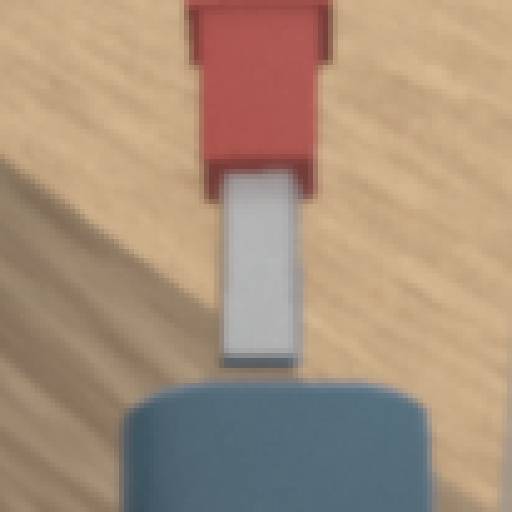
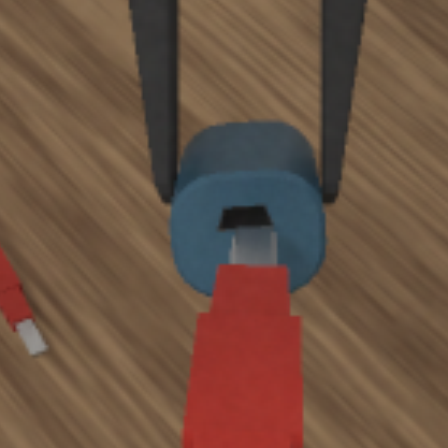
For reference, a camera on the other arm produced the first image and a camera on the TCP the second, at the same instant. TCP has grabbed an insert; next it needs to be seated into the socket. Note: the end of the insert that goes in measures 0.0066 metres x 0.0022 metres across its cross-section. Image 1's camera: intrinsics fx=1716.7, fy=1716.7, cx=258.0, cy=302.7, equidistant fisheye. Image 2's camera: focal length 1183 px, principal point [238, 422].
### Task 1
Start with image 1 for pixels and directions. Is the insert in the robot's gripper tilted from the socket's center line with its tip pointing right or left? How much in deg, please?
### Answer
left, 1°

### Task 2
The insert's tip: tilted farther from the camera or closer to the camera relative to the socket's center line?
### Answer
closer

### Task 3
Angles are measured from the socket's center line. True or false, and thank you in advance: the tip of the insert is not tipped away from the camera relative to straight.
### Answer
True

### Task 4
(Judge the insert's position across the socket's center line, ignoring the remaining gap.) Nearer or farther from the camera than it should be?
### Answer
farther

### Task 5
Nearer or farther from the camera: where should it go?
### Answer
nearer

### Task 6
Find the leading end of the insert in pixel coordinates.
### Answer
[258, 361]

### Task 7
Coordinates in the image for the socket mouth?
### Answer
[280, 407]

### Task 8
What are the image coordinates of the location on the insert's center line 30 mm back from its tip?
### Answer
[260, 43]

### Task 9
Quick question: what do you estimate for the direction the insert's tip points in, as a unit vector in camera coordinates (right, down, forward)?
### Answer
[0.00, 0.87, -0.49]

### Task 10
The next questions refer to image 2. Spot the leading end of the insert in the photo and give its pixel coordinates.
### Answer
[255, 233]

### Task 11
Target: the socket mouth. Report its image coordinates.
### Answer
[245, 218]

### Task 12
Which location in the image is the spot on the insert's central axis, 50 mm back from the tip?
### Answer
[243, 435]

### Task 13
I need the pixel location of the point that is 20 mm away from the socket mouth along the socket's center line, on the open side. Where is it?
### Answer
[244, 267]

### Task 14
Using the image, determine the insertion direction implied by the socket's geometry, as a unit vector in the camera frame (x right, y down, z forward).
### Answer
[0.01, -0.47, 0.88]

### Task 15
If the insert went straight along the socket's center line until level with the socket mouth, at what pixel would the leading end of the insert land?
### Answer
[255, 224]

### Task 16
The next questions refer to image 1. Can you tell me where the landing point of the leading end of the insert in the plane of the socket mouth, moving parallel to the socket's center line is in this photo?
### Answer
[259, 412]

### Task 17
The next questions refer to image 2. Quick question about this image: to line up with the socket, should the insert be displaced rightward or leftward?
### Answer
It should be displaced leftward.

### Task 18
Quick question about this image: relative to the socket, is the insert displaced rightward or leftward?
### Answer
It's displaced rightward.
